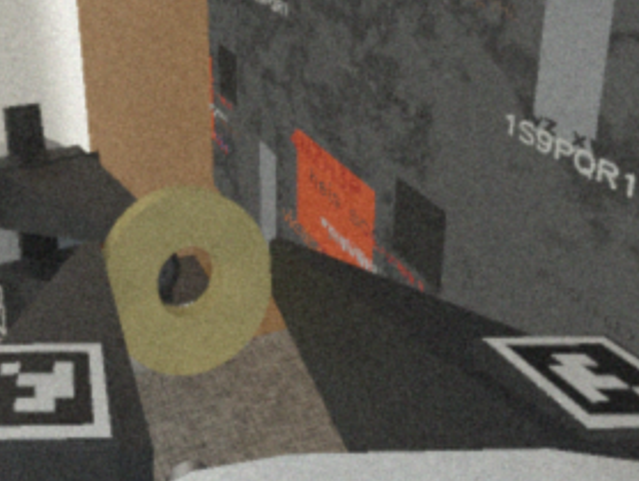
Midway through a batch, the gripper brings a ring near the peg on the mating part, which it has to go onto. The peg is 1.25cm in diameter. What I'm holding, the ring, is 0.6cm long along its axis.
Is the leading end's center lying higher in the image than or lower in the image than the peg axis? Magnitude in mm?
0 mm

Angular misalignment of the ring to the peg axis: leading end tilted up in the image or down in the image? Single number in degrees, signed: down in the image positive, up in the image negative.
-16

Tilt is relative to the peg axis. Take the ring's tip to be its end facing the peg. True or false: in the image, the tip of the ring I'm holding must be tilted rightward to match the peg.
True

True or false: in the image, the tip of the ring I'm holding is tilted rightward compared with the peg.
False
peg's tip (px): [156, 268]
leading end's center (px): [181, 272]
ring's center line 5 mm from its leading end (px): [189, 281]
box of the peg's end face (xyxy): [139, 249, 173, 287]
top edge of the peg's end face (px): [155, 249]
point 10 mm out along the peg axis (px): [162, 272]
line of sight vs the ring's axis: 30°
